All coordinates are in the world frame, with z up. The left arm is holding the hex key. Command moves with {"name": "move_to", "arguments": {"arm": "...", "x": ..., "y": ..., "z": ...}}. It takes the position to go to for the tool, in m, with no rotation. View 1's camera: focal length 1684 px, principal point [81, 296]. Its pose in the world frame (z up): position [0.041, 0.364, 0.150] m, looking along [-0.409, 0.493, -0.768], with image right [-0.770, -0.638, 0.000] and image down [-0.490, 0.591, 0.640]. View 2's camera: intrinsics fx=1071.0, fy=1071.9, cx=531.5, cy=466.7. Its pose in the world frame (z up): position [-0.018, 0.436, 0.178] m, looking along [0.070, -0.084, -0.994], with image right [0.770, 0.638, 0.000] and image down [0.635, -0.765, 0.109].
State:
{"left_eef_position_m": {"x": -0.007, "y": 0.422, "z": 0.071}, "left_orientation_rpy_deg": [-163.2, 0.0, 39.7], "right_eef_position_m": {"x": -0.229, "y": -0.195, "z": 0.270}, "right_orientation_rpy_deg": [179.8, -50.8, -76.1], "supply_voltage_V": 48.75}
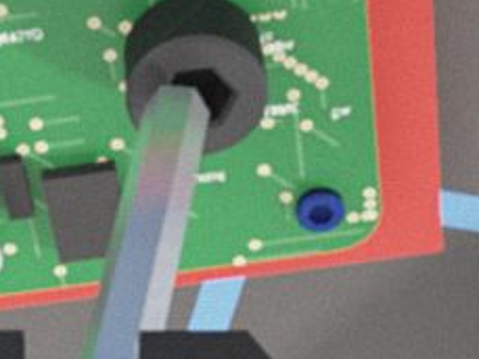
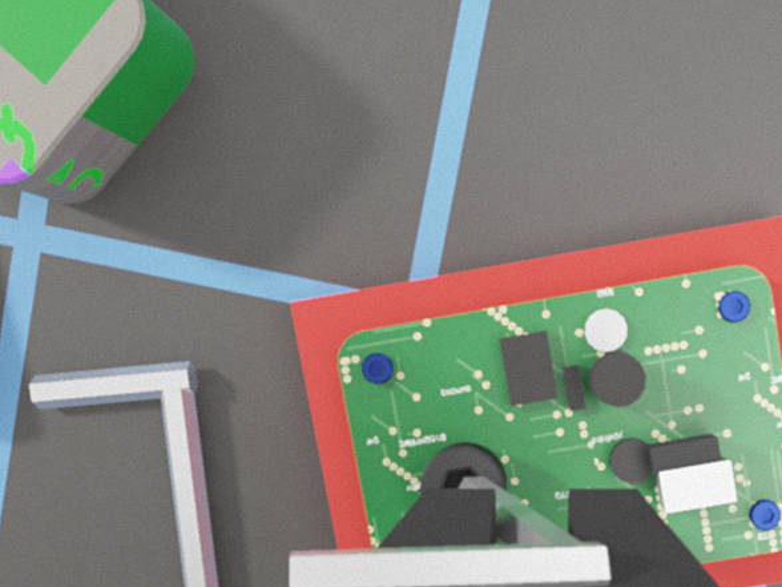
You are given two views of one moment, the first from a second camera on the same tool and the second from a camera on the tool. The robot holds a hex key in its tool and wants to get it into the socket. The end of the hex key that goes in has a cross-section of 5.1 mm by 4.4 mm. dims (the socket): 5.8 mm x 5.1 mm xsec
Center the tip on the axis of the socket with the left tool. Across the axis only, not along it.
{"name": "move_to", "arguments": {"arm": "left", "x": -0.008, "y": 0.421, "z": 0.071}}
